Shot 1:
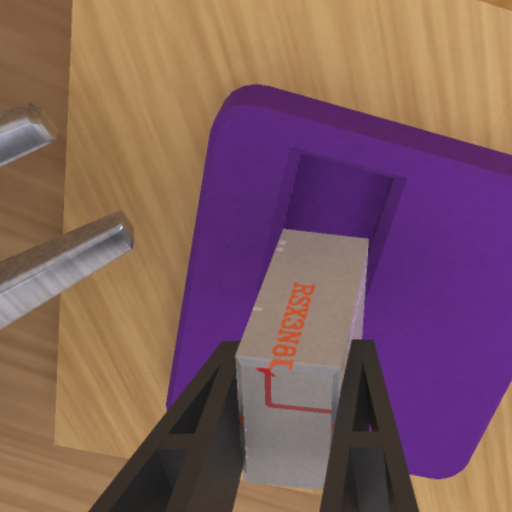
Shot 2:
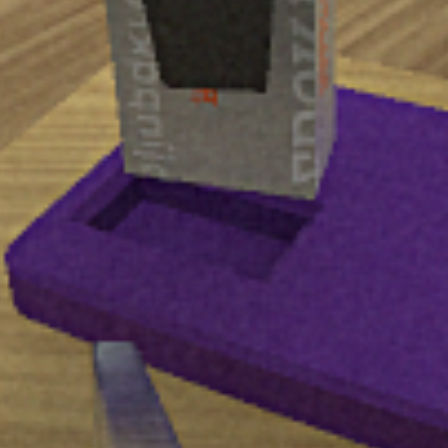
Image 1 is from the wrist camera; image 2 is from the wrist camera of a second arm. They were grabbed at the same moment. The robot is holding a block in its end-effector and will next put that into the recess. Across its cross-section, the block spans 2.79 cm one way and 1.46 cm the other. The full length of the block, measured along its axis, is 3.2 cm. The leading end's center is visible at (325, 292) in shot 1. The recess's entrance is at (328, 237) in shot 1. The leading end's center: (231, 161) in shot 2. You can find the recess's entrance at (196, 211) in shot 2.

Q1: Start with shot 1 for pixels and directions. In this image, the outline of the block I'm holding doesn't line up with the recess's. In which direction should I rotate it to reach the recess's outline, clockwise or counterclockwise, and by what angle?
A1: Clockwise, 11°.
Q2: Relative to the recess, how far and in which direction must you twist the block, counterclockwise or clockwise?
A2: Twist it 11° clockwise.
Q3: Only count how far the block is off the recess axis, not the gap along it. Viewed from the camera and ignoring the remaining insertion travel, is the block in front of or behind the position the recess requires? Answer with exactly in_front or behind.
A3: behind
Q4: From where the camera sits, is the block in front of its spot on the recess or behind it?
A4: behind
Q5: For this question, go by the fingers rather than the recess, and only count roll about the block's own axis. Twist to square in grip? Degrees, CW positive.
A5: -8°
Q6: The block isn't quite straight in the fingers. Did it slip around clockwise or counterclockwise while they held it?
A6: It slipped around clockwise, 8 degrees.
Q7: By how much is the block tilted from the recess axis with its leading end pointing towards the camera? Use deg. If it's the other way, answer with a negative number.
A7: 0
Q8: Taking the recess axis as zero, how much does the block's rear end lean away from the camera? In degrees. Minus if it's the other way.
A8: 0
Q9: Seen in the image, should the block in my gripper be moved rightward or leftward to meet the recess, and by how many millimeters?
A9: Leftward, 1.6 mm
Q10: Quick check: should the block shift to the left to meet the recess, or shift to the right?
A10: It should shift to the left.
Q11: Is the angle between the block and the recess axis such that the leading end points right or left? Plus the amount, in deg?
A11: Right, 2 degrees
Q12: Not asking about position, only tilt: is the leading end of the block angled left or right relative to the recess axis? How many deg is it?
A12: Right, 2 degrees
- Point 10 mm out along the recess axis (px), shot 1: (320, 270)
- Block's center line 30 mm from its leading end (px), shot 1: (290, 420)
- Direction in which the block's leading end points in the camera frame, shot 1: [0.03, -0.57, 0.82]
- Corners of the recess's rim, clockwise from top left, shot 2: (83, 215), (140, 160), (310, 207), (261, 272)
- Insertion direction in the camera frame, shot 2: [0.10, 0.86, 0.50]
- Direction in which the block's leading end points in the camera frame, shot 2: [0.13, 0.84, 0.52]
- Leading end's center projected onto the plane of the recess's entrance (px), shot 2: (232, 213)
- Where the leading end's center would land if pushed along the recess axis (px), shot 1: (331, 260)
